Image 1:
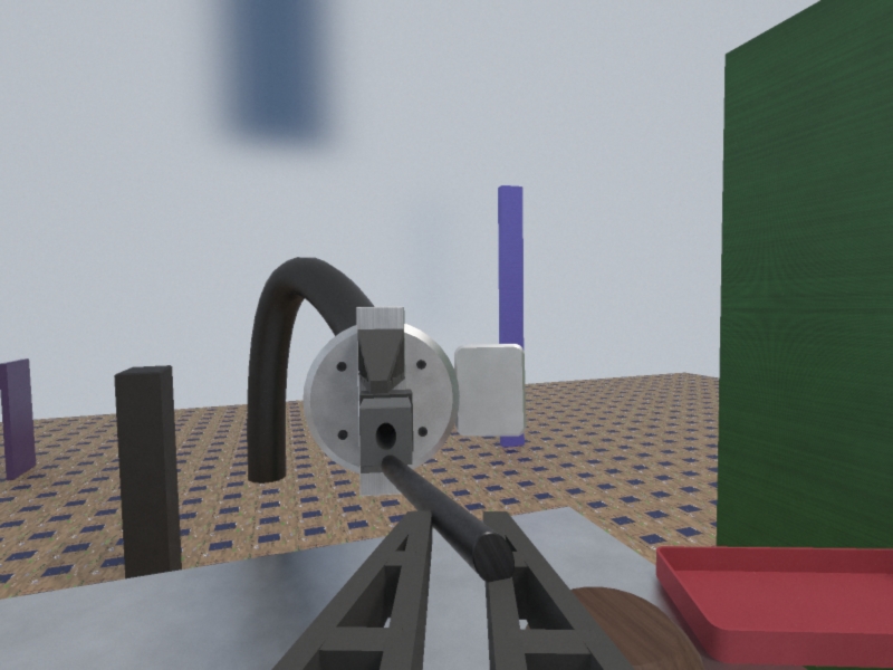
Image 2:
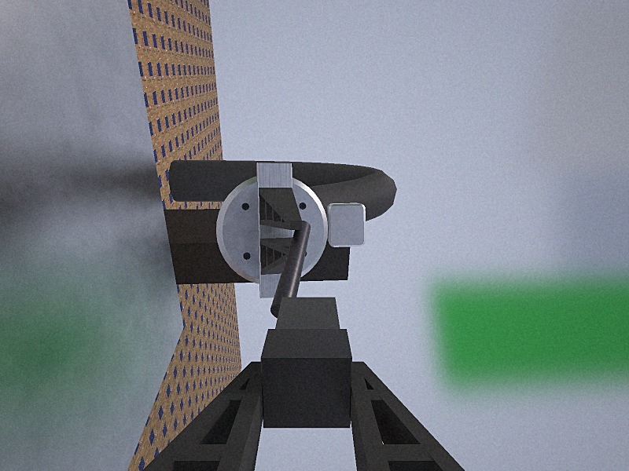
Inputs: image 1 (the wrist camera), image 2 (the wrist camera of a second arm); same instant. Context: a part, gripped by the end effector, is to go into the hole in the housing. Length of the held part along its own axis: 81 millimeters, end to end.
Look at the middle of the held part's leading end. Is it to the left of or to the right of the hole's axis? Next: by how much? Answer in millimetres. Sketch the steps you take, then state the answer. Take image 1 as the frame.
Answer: Tip at [392, 467], hole at [386, 436]
Gap along the axis ≈ 0.7 mm
Pushed straight in, it lands at [392, 467]
Its miss has a component of 6.1 px to the right
Scale that way ≈ 3.35 px/mm
Offset = 6.1 / 3.35 = 1.8 mm
Final answer: Right, 1.8 mm
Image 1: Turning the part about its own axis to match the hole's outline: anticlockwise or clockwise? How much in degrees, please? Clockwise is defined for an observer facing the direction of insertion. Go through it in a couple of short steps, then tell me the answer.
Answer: Across its tip, its midline runs from [383, 473] to [400, 462]
Matched to the hole, that would run from [382, 468] to [401, 466]
So it's rolled about 26° anticlockwise
Final answer: Clockwise, 26 degrees
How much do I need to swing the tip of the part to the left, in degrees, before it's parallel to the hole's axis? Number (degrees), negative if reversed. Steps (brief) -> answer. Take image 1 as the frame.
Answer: Tip at [392, 467]
50 mm back along its center line: [436, 508]
If it were straight, that would be at [393, 529]
The difference has a component of 43.7 px to the right
At about 4.97 px/mm, that's 43.7 / 4.97 = 8.8 mm
Its tail end leans asin(8.8 / 50) = 10° that way, so its tip points to the left
Final answer: -10
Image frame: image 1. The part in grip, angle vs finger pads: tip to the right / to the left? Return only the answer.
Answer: Left
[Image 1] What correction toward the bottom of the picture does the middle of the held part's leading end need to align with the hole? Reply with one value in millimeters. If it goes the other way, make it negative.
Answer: -9.2
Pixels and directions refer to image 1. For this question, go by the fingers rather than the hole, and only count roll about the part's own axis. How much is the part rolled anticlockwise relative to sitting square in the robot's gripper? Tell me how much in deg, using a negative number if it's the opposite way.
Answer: 28
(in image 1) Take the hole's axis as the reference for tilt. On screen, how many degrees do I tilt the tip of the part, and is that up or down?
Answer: 4°, up
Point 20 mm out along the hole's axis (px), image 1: [385, 450]
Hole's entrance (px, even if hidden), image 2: [308, 317]
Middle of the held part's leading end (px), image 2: [281, 312]
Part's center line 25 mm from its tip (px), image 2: [290, 276]
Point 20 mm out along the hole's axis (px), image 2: [309, 295]
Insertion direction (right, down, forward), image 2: [0.00, 0.22, -0.98]
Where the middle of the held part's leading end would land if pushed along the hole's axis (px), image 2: [281, 313]
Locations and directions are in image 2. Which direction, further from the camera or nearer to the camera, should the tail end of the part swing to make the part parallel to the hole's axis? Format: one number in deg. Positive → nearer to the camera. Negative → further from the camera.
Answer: -11
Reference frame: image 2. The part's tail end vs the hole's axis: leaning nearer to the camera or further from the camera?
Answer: Nearer
